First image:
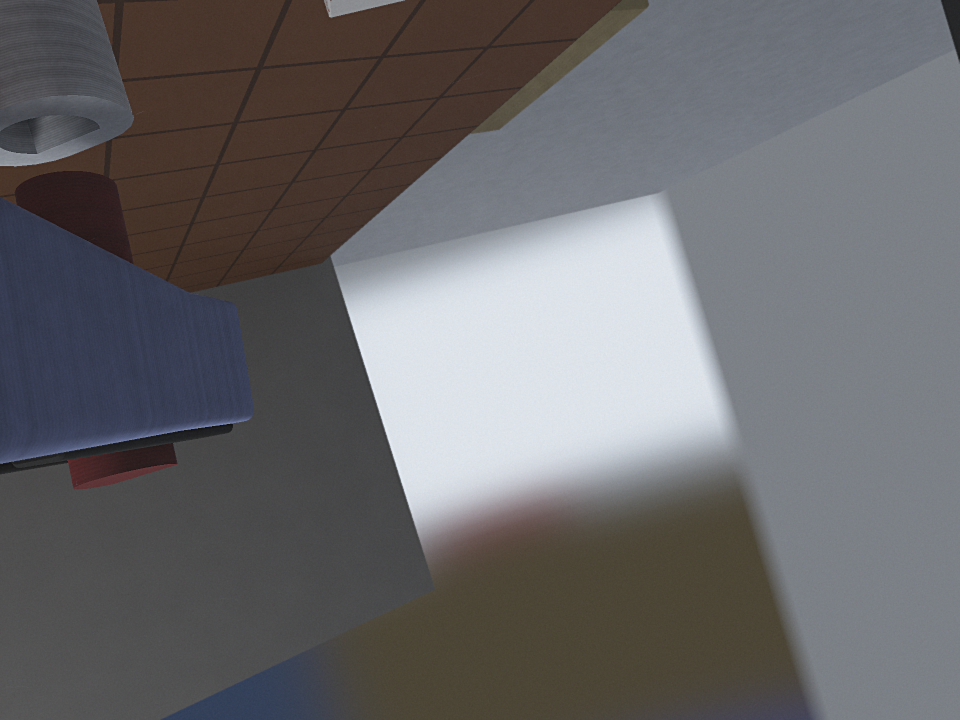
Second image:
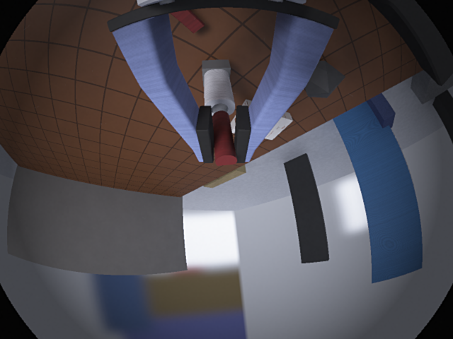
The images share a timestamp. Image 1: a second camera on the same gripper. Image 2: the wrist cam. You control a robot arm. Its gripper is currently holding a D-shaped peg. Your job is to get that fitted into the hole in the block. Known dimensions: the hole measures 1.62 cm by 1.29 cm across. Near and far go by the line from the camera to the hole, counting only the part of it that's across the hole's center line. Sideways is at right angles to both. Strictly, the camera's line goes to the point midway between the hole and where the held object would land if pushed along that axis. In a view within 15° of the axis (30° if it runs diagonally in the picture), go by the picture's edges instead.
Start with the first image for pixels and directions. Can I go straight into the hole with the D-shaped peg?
Not yet. Tilt the D-shaped peg's tail end 5 degrees right and 7 degrees to the far side, pivoting on its tip. Roll it 2 degrees clockwise, as seen from its tail end. Then guide it straight in.
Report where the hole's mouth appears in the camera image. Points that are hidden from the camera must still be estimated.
(49, 135)
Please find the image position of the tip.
(67, 191)
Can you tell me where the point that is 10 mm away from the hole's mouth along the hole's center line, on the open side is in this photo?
(66, 191)
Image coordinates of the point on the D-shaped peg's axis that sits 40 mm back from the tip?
(114, 417)
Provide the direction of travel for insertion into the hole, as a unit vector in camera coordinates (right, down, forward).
[-0.30, -0.95, -0.01]
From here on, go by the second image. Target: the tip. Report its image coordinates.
(220, 117)
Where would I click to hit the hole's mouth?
(219, 109)
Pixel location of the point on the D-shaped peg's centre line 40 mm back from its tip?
(224, 150)
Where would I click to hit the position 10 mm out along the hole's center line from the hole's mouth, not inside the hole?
(220, 117)
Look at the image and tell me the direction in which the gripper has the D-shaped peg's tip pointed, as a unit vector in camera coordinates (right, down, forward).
[-0.10, -0.85, 0.52]
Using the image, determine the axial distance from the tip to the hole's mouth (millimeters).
10.0 mm
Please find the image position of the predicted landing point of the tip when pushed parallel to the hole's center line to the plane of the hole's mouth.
(219, 109)
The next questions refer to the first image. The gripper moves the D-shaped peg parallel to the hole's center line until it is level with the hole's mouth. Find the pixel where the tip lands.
(49, 135)
